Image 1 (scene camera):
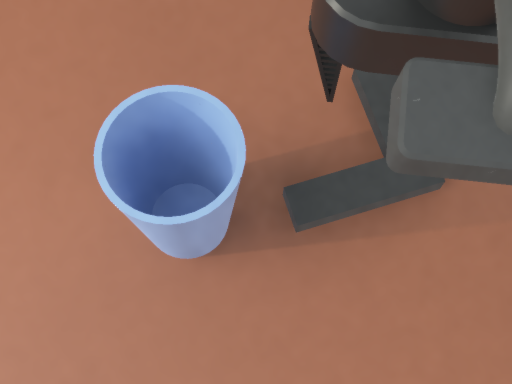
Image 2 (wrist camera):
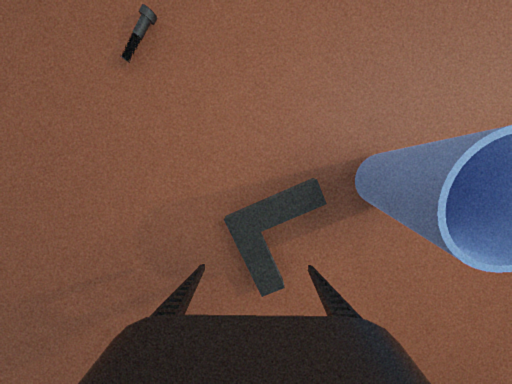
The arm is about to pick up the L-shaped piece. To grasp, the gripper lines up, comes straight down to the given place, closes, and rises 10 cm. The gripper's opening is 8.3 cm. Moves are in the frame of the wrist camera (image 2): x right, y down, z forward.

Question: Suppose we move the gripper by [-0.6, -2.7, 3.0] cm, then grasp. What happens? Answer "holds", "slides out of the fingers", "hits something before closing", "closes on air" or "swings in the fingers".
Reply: holds

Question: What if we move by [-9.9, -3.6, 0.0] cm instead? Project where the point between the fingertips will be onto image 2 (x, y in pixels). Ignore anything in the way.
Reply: [133, 223]

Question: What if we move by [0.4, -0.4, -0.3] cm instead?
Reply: [261, 263]
